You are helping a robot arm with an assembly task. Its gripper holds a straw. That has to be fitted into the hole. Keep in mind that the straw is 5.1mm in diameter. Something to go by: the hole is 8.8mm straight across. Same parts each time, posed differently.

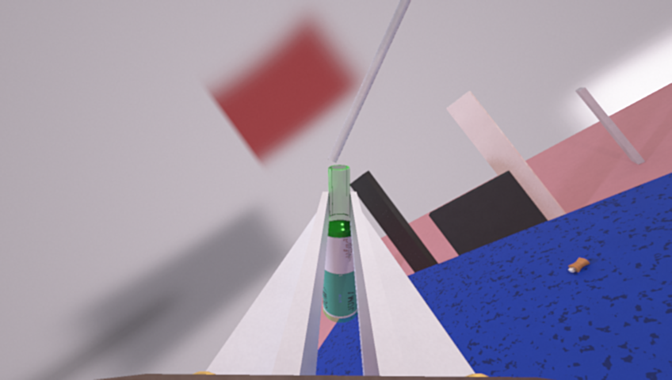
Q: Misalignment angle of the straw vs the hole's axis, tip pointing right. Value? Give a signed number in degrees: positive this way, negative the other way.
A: -26

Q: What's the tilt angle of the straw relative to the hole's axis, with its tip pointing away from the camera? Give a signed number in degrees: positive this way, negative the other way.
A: -7

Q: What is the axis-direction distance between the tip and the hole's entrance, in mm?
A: 4.2 mm

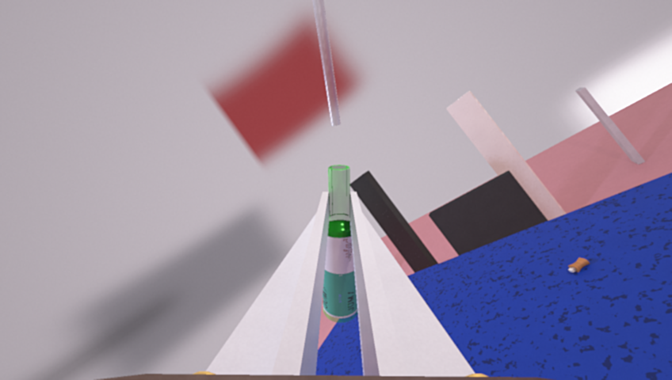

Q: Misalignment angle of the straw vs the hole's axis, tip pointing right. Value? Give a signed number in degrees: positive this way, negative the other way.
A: 7

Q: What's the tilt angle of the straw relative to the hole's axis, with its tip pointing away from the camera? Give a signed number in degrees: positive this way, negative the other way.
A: 3

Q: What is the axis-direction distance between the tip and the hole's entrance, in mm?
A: 23.8 mm

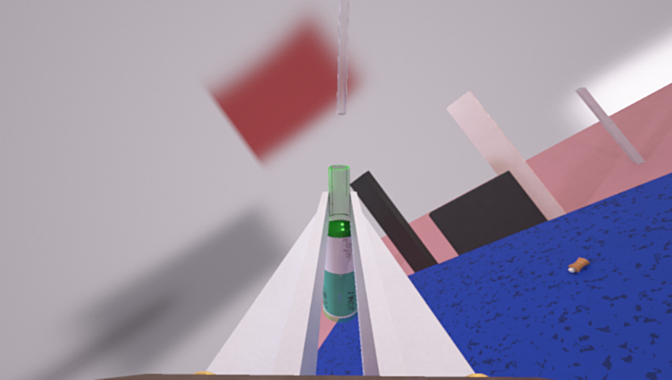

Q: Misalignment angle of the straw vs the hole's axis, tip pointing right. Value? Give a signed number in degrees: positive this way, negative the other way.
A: -2

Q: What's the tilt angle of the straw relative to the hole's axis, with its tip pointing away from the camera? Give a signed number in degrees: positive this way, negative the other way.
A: -14

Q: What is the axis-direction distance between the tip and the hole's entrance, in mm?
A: 29.2 mm

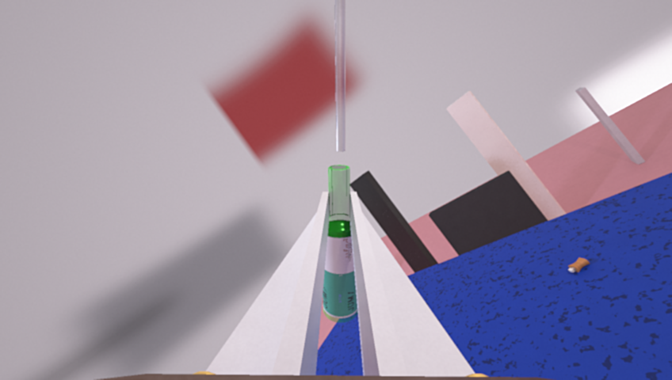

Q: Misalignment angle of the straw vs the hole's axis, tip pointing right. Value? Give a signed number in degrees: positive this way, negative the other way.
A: 0

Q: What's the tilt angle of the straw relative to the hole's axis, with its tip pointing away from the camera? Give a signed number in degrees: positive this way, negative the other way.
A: 0

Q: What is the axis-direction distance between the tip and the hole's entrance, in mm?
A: 9.3 mm

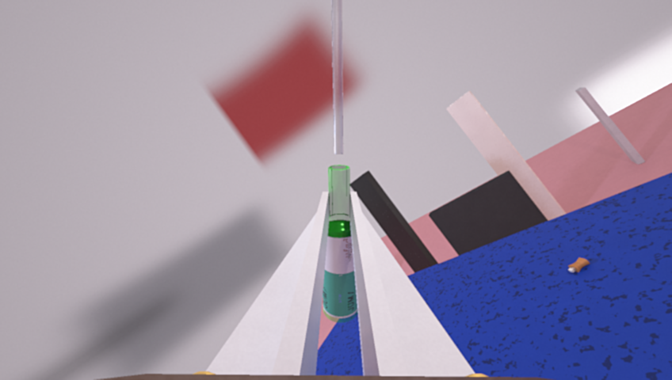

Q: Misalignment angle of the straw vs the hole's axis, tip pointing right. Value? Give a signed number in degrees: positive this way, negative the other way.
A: 0

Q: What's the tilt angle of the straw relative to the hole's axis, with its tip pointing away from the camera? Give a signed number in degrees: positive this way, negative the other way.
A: 0

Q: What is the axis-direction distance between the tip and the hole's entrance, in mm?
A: 7.9 mm

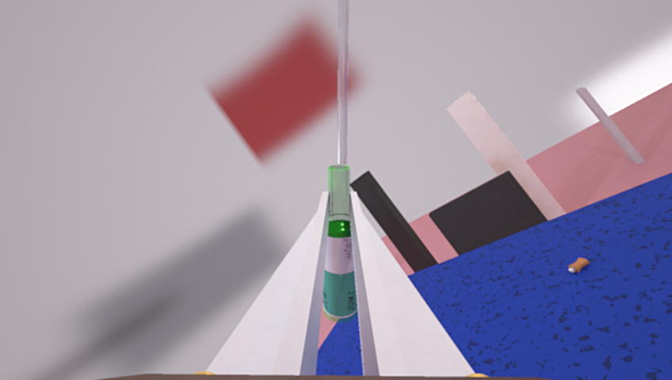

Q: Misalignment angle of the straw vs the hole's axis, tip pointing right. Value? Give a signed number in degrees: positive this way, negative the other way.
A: -1

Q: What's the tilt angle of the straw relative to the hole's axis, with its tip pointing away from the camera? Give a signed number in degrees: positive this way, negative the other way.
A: -4

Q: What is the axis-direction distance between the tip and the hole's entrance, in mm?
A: 2.5 mm

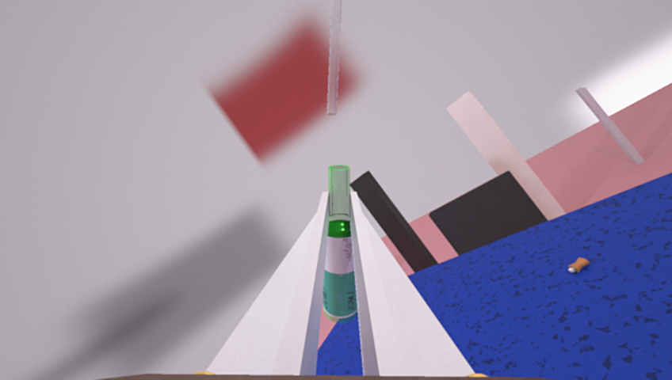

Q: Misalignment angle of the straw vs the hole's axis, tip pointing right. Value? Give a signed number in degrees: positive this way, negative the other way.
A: -4

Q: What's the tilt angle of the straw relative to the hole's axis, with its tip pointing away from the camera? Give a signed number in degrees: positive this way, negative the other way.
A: -14

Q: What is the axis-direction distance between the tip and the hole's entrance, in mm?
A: 29.3 mm

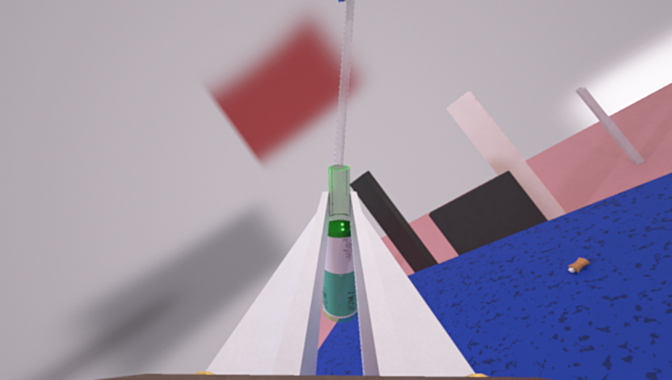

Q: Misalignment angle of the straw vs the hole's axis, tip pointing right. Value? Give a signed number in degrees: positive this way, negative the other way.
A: -5

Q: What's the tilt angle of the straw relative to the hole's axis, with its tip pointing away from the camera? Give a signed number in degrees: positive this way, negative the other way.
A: -20

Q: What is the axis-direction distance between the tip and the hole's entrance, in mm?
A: 1.1 mm
